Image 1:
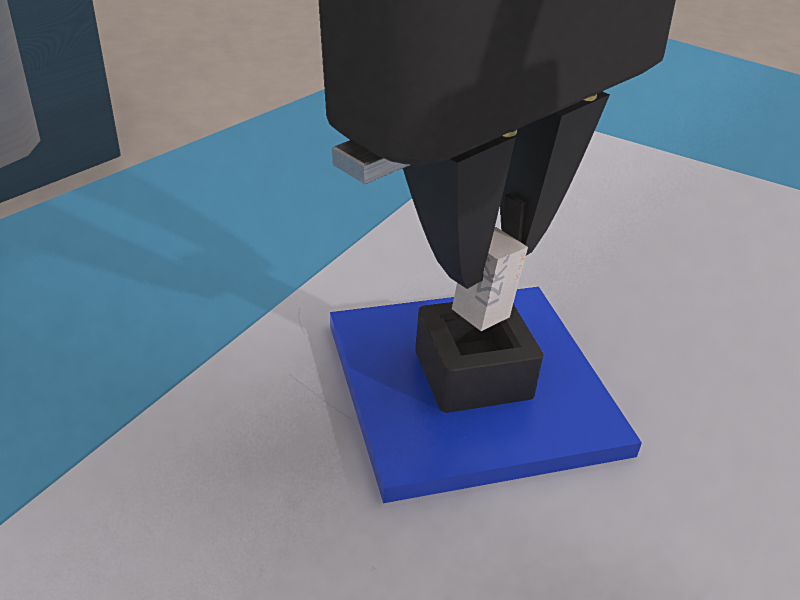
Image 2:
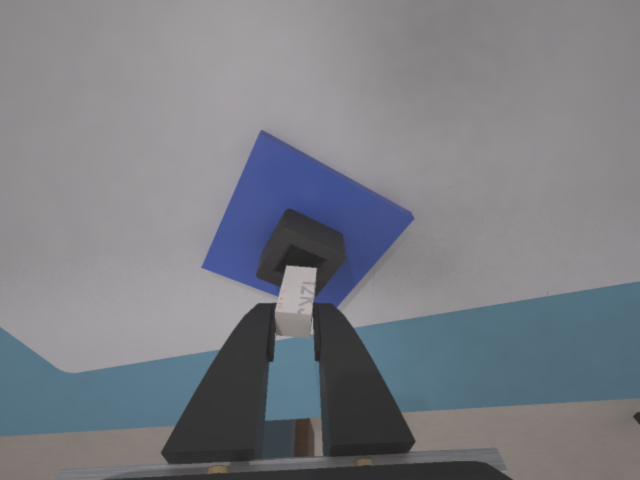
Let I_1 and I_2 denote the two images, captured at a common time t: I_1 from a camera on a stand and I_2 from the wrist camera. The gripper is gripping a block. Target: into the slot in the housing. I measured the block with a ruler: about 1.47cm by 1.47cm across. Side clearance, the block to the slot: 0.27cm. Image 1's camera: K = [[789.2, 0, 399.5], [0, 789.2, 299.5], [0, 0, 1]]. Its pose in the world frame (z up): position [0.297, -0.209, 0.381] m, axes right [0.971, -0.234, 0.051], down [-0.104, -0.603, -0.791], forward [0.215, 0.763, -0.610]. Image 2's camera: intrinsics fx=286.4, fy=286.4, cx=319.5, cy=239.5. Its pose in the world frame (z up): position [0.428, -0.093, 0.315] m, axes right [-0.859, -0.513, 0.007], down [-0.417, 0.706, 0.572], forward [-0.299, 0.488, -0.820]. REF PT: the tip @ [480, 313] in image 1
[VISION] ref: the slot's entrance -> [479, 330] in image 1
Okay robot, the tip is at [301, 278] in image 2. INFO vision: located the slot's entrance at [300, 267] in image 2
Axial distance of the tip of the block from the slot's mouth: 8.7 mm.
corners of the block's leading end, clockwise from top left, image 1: [451, 309], [480, 296], [509, 317], [481, 331]
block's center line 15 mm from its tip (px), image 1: [488, 278]
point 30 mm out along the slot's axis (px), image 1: [489, 262]
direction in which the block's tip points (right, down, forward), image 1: [-0.12, 0.80, 0.59]
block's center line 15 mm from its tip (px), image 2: [297, 299]
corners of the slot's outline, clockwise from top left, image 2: [291, 246], [326, 261], [307, 286], [274, 273]
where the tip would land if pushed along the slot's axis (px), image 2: [301, 267]
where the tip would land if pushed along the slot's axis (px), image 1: [477, 331]
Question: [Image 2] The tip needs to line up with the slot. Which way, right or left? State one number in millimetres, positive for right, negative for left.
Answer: -1.0
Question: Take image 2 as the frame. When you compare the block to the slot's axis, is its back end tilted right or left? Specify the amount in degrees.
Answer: 4° left
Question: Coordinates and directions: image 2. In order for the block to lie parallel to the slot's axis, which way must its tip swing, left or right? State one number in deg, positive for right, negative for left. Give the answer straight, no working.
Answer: -4
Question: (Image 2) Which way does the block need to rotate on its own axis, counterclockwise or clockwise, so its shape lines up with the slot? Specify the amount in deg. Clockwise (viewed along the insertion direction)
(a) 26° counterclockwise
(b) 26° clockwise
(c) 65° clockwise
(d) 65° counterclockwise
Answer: b
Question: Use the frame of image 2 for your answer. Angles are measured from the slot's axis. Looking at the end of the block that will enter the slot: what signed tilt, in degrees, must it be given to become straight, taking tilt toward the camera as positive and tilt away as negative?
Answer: 2°
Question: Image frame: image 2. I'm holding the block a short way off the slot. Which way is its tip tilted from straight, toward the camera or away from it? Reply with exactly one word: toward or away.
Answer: away
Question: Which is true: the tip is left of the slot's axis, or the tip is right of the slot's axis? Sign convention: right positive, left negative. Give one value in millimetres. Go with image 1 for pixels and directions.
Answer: -0.4
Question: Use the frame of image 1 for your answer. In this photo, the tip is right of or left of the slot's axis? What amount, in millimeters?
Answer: 0.4 mm left
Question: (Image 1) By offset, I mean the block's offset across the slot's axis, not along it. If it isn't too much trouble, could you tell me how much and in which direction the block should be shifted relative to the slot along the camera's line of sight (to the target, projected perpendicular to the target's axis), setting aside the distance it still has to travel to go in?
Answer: 1.0 mm away from the camera
